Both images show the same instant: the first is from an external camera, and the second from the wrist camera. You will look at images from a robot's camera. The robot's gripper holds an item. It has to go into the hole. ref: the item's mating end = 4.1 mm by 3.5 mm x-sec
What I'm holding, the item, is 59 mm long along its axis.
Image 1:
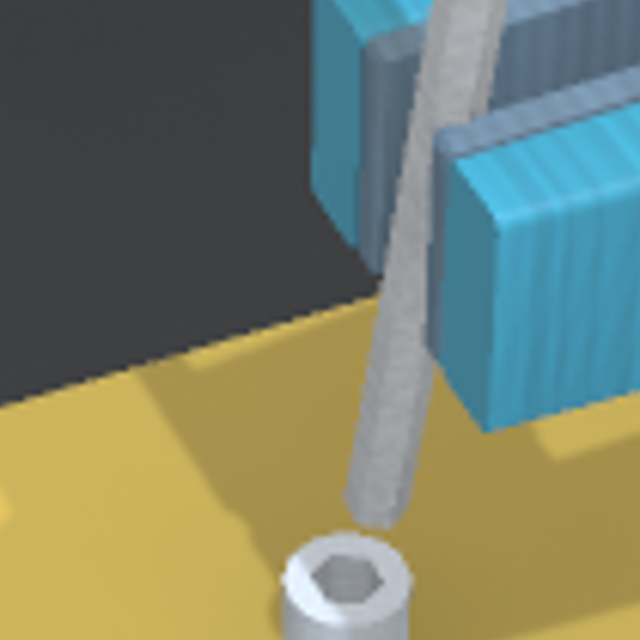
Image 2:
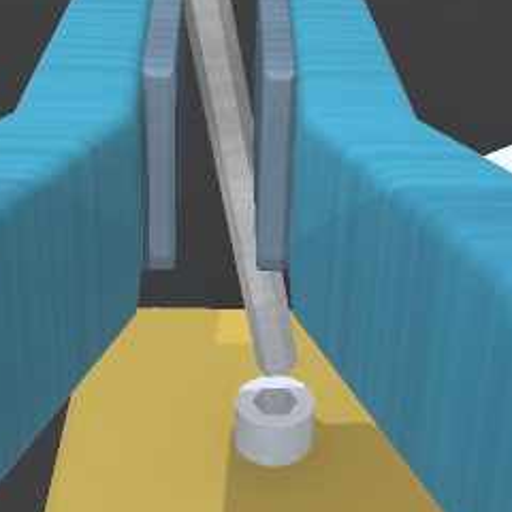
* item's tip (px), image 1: (375, 506)
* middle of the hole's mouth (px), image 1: (347, 579)
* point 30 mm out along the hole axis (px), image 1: (355, 239)
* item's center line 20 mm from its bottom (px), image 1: (409, 323)
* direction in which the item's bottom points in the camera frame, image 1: [-0.01, 0.58, 0.81]
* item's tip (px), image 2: (278, 365)
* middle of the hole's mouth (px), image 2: (275, 401)
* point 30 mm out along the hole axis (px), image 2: (287, 143)
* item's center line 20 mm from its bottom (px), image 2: (244, 194)
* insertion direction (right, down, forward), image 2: [-0.06, 0.90, 0.43]
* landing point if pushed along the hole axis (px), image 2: (276, 413)
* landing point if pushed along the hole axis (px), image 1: (373, 570)

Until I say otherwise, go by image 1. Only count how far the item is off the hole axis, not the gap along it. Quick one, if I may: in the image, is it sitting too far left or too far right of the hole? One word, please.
right

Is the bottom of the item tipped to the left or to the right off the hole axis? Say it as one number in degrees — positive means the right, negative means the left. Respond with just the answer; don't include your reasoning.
-5

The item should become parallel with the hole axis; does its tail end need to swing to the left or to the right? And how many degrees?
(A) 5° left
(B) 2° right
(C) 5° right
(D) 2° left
A

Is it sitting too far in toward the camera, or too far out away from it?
Too far out away from it

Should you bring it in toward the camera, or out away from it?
In toward the camera

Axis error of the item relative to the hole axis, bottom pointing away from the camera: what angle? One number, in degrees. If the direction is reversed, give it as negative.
10
